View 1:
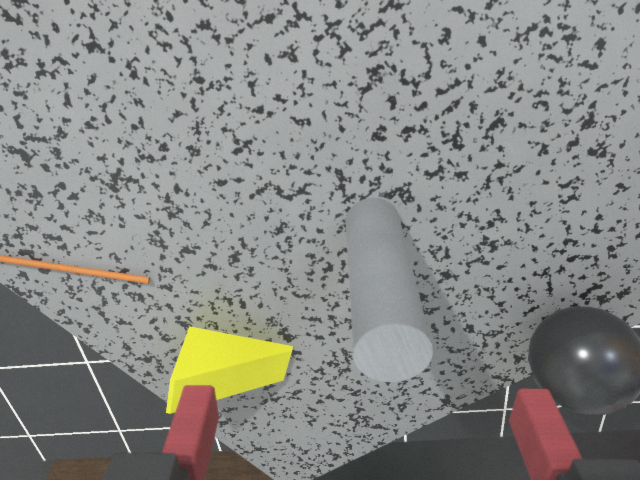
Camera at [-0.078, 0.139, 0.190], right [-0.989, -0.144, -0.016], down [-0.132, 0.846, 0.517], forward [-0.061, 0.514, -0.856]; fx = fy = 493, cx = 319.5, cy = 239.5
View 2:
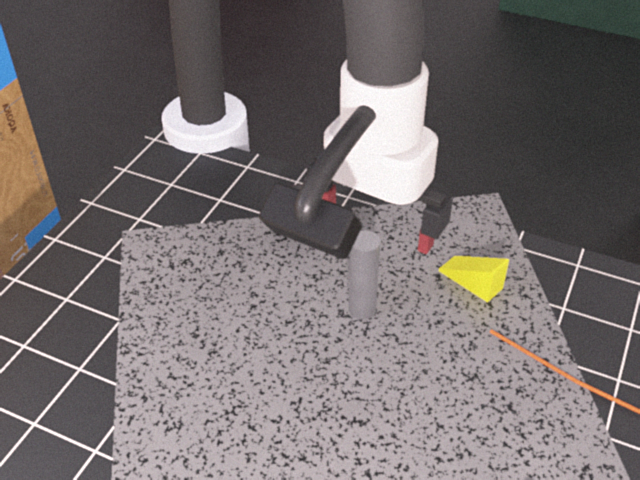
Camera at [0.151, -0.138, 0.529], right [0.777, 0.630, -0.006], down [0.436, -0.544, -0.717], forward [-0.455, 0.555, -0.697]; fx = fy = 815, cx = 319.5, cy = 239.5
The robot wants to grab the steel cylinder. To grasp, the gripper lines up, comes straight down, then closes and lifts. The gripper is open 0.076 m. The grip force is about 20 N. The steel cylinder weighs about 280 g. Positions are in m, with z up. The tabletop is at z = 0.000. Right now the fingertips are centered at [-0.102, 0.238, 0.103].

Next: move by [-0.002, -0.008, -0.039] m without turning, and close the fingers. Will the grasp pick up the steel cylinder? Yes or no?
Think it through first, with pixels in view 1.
Open fingertips: [247, 287] and [488, 289]
Their height above the table: 0.065 m
Way in: clear.
The fingers overlap it by 0.017 m from their tips.
They only catch its edge, so the first finger pushes it aside.
Answer: No
